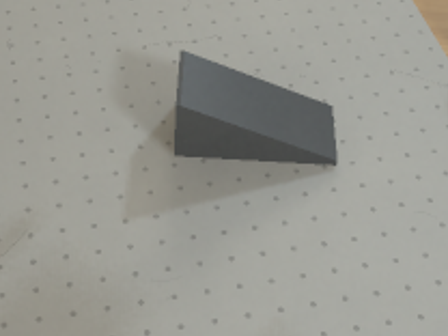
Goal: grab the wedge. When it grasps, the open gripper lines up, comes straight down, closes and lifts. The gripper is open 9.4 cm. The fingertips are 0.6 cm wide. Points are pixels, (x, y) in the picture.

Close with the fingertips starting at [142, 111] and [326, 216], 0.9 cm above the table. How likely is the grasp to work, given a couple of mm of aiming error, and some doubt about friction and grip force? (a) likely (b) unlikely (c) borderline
b
